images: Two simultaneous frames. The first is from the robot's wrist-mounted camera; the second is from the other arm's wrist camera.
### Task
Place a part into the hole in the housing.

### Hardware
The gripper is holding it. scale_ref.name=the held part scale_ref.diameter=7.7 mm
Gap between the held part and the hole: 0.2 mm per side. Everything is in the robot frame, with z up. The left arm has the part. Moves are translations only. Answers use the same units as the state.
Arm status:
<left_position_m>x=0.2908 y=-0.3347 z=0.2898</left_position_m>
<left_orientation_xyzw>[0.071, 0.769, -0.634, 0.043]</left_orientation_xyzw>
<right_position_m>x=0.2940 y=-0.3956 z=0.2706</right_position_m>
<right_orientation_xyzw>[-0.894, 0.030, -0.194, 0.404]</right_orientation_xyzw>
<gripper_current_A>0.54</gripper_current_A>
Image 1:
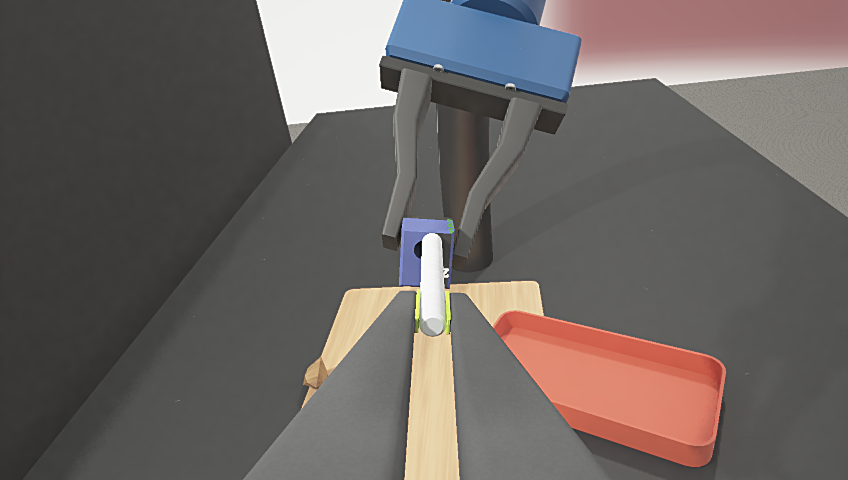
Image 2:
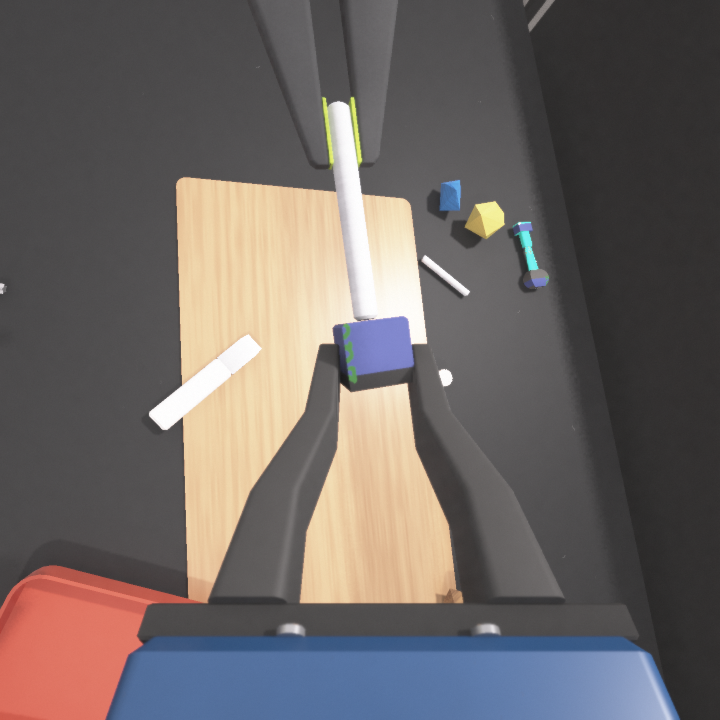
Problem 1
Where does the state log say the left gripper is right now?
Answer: x=0.2908 y=-0.3347 z=0.2898
